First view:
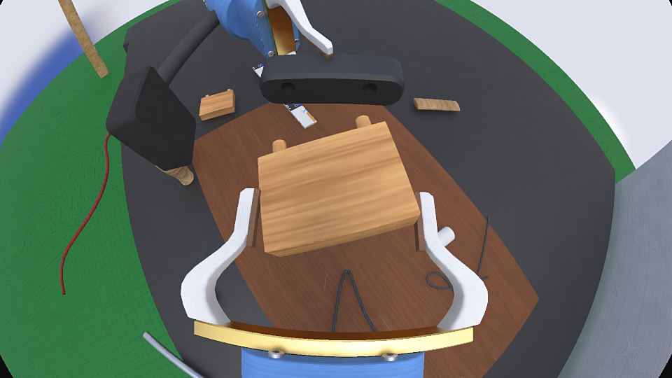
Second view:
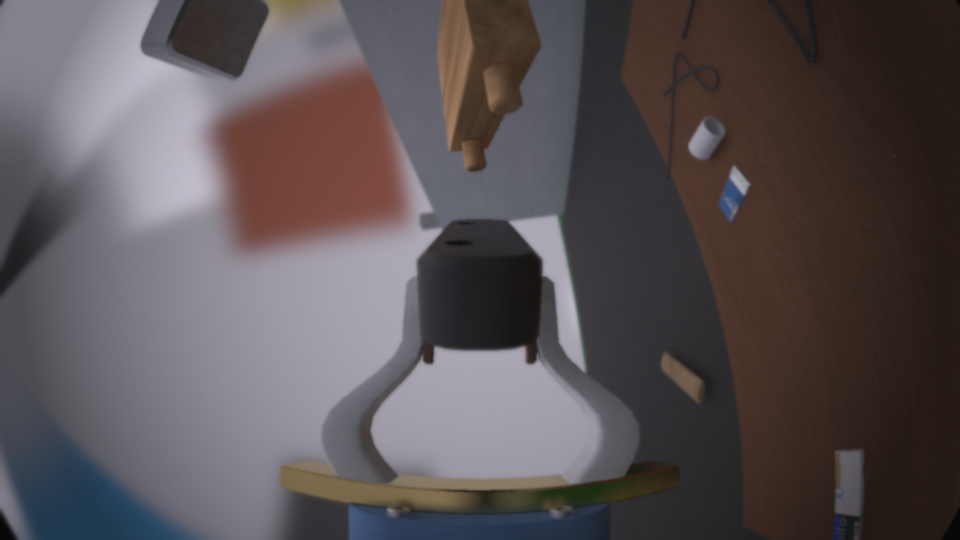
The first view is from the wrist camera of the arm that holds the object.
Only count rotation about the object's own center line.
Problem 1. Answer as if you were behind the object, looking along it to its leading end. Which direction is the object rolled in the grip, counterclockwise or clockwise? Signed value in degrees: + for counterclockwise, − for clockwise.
11
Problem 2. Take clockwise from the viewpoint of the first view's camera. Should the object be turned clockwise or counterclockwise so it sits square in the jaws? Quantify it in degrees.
clockwise, 11°
